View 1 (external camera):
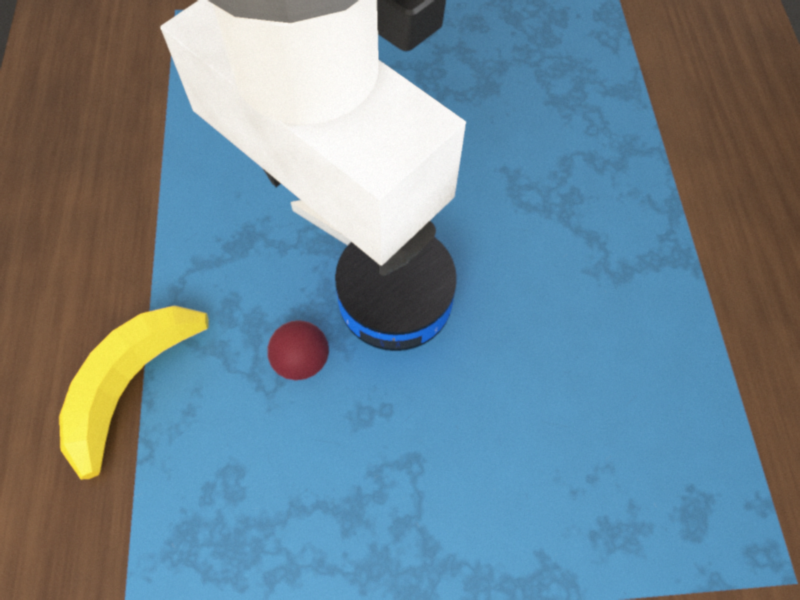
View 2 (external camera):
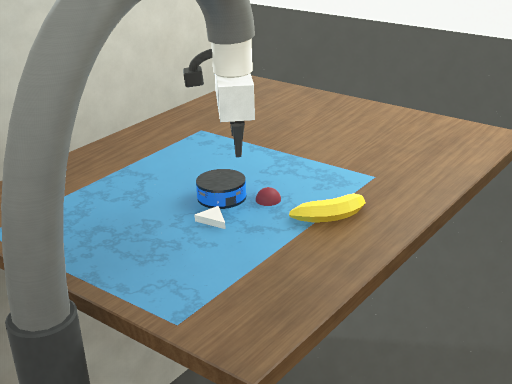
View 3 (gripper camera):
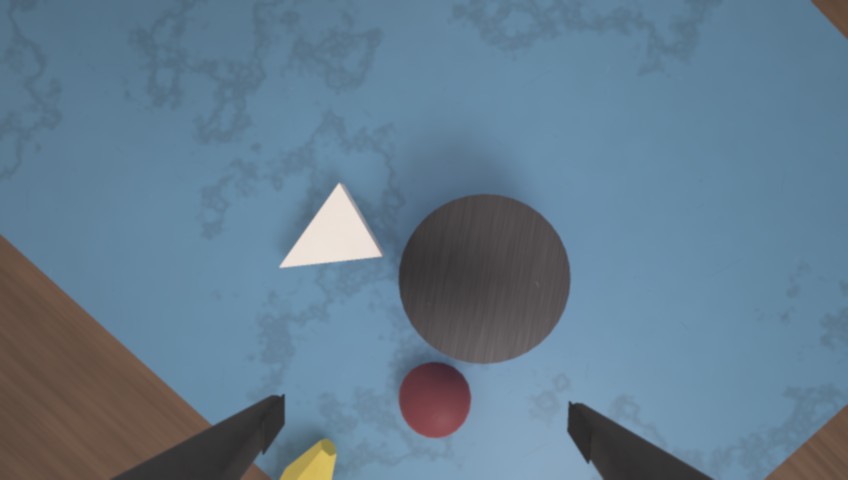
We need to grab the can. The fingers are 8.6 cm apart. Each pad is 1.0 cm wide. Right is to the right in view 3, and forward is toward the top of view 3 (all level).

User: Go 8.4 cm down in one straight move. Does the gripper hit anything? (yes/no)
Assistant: yes
